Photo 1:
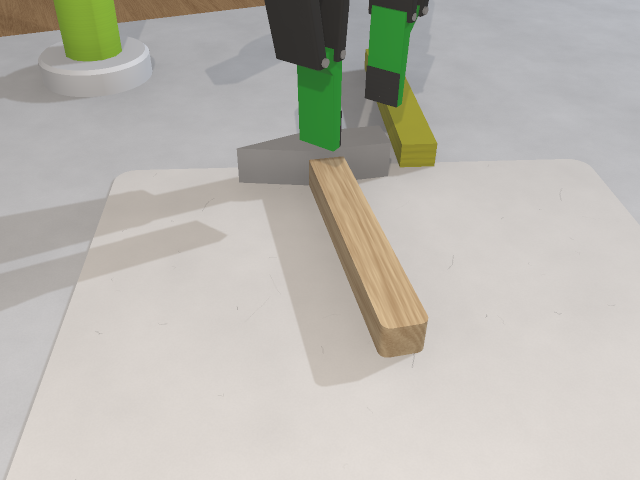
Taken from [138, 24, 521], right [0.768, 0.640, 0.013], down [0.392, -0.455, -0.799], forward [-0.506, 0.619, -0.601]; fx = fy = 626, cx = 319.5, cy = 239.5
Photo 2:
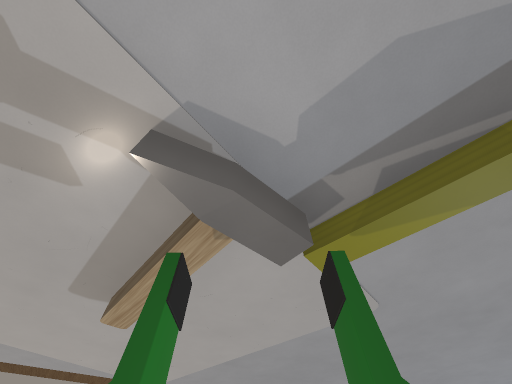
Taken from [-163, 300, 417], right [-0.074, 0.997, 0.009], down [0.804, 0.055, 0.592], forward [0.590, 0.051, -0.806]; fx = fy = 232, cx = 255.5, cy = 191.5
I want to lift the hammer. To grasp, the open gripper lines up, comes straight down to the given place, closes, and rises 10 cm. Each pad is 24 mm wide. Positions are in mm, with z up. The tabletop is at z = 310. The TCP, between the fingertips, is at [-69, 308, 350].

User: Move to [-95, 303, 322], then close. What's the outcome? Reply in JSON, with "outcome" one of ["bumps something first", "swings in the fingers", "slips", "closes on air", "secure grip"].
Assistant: {"outcome": "bumps something first"}

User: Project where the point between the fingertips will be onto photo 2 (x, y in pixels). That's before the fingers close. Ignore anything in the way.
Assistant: [250, 190]

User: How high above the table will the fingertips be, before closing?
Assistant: 12 mm

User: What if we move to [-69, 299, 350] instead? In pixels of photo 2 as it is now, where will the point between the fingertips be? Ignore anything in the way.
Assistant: [237, 267]

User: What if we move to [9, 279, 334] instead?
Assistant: [207, 314]

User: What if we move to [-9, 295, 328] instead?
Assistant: [231, 293]

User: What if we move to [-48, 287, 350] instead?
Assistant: [213, 291]
